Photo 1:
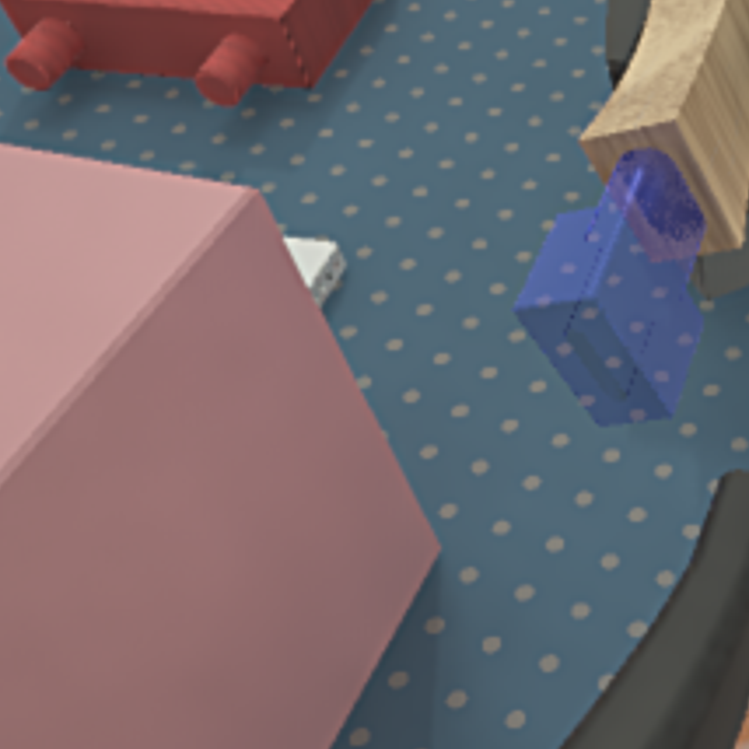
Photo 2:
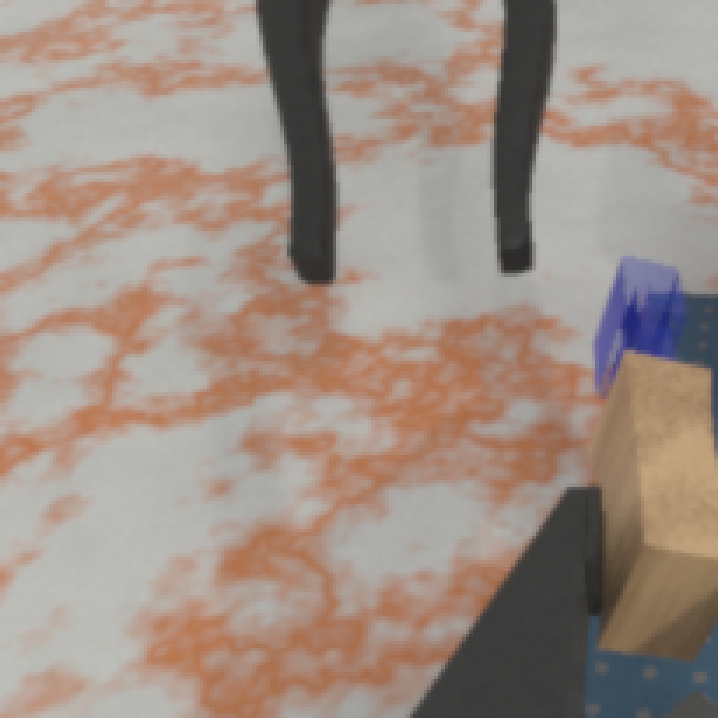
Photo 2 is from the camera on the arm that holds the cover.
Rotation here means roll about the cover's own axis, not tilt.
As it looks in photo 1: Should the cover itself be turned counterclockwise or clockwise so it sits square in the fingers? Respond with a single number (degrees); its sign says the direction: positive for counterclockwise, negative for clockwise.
-19
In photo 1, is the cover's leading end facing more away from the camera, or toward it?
Toward
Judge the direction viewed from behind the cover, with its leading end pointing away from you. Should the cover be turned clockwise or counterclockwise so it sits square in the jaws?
Counterclockwise
